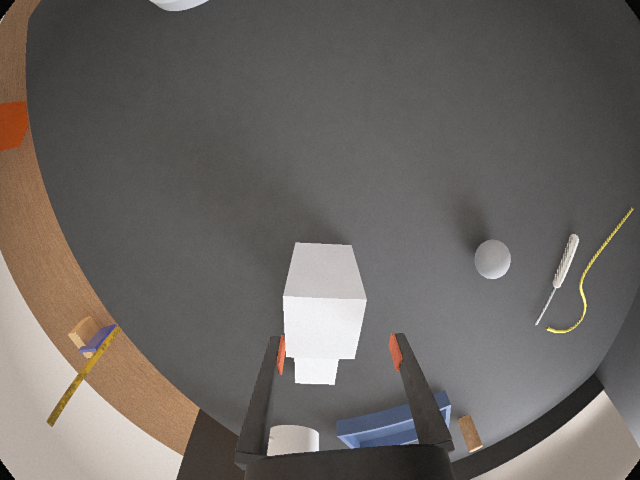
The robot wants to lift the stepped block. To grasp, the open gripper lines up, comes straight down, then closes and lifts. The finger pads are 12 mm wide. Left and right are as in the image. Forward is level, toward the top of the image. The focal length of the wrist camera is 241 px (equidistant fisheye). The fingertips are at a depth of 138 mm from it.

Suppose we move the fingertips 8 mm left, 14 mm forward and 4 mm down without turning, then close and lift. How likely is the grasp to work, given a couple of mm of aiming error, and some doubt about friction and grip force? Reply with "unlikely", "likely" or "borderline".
likely

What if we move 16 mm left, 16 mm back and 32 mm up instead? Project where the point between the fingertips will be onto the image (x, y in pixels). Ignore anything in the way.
(311, 399)

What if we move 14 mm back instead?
(337, 356)

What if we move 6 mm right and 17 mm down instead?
(346, 323)

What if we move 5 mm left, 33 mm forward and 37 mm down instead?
(329, 266)

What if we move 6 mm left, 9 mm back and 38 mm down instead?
(326, 313)

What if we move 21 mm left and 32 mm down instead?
(306, 309)

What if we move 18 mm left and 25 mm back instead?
(309, 366)

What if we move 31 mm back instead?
(335, 371)
